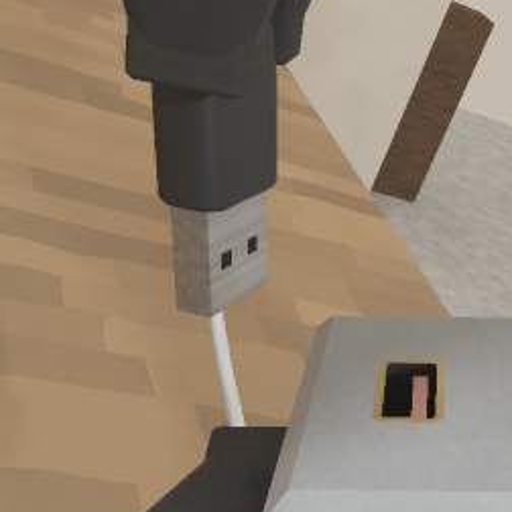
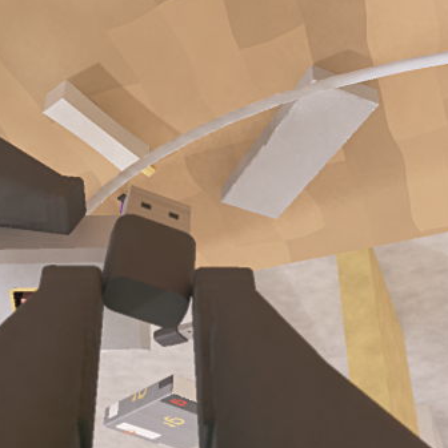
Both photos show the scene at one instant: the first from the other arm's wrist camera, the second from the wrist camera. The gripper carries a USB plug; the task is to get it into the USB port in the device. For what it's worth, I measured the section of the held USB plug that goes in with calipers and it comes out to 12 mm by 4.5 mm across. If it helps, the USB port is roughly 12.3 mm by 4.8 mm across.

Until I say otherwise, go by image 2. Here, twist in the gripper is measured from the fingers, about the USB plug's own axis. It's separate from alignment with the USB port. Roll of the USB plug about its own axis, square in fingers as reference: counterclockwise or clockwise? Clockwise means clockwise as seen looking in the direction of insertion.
clockwise
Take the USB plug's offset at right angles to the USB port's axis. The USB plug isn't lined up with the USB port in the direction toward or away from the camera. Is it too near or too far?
Too near
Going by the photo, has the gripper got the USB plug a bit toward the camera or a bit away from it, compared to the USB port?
A bit toward the camera, 25.6 mm.
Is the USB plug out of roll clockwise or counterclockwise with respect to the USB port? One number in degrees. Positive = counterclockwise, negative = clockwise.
-22
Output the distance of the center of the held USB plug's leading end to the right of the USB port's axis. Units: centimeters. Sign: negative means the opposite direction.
+1.90
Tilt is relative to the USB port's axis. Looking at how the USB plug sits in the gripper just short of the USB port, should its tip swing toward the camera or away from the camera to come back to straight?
Its tip should swing 4° away from the camera.
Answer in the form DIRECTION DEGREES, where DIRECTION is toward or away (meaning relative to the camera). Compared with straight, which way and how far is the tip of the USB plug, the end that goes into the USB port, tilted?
toward 4
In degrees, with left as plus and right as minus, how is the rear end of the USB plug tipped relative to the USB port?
+3°
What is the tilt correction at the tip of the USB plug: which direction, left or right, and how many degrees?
Left, 3°
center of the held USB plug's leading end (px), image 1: (223, 296)
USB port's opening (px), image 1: (410, 389)
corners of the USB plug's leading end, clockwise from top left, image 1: (175, 310), (234, 274), (268, 282), (210, 319)
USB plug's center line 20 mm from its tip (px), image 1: (217, 115)
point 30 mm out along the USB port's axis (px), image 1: (410, 45)
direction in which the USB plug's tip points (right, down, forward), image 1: [-0.07, 0.86, 0.51]
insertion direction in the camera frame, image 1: [-0.01, 0.89, 0.45]
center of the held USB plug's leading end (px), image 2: (157, 204)
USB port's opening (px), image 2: (44, 300)
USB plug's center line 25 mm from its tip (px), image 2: (147, 285)
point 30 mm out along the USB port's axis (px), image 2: (18, 403)
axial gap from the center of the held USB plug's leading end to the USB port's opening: 0.05 cm
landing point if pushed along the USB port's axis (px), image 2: (157, 203)
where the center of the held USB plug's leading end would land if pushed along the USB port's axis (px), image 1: (223, 300)
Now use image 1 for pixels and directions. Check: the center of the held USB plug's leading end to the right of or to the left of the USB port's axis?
left
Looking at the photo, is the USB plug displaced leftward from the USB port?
Yes
